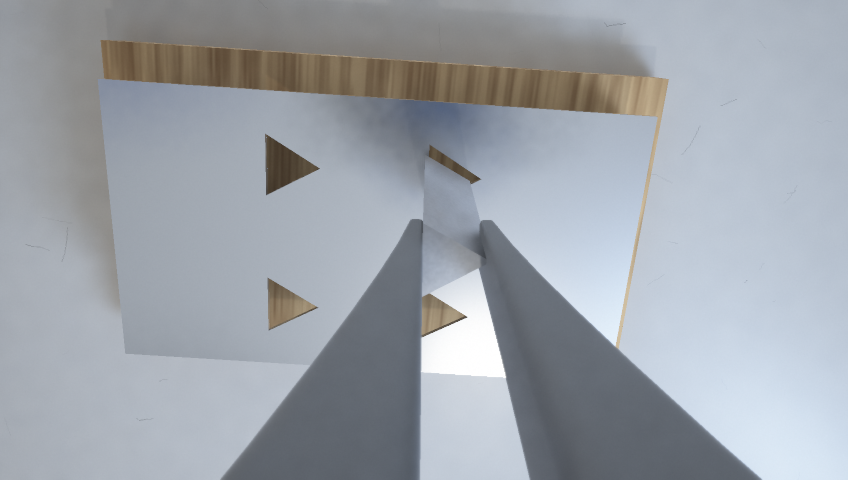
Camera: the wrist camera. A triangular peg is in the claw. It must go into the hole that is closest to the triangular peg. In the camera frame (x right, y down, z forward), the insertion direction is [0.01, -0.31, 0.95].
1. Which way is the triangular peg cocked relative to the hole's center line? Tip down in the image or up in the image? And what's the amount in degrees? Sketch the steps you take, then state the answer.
Tip at (439, 180)
50 mm back along its center line: (443, 238)
If it were straight, that would be at (443, 232)
The difference has a component of 5.3 px down in the image
At about 4.6 px/mm, that's 5.3 / 4.6 = 1.2 mm
Its back end leans asin(1.2 / 50) = 1° that way, so its tip points up in the image
=> 1° up

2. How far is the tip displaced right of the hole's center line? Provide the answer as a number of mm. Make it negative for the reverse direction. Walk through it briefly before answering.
Tip at (439, 180), hole at (445, 176)
Gap along the axis ≈ 3.5 mm
Pushed straight in, it lands at (439, 177)
Its miss has a component of 5.9 px left
Scale that way ≈ 3.42 px/mm
Offset = 5.9 / 3.42 = 1.7 mm
=> -1.7

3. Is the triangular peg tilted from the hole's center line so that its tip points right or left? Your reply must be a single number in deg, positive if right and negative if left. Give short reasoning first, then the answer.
Tip at (439, 180)
50 mm back along its center line: (443, 238)
If it were straight, that would be at (443, 232)
The difference has a component of 0.1 px right
At about 4.83 px/mm, that's 0.1 / 4.83 = 0.0 mm
Its back end leans asin(0.0 / 50) = 0° that way
=> 0

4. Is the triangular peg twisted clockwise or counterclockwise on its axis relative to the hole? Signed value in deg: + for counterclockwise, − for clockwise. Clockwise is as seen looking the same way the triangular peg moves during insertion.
3

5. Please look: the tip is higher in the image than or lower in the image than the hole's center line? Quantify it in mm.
0.3 mm lower
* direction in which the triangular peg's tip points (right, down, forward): [0.01, -0.33, 0.94]
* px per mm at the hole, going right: 3.4
